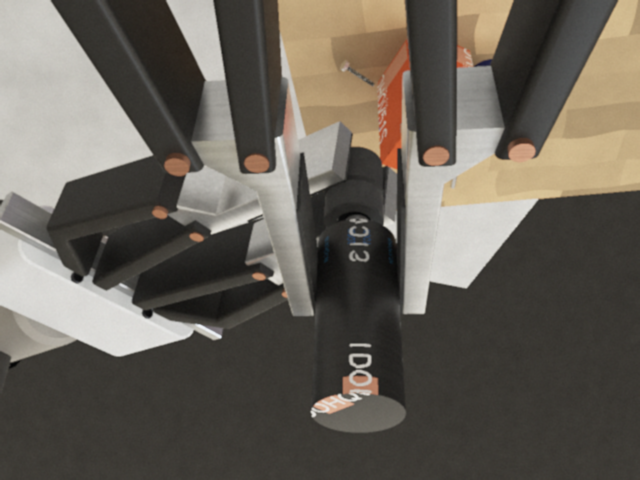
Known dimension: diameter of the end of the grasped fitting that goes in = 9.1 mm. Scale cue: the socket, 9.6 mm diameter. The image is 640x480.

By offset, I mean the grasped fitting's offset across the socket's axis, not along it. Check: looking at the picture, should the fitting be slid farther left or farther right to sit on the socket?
Farther left

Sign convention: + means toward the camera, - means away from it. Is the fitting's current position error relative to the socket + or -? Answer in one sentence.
The error is +.

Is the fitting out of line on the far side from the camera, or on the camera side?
On the camera side, 2.7 mm.
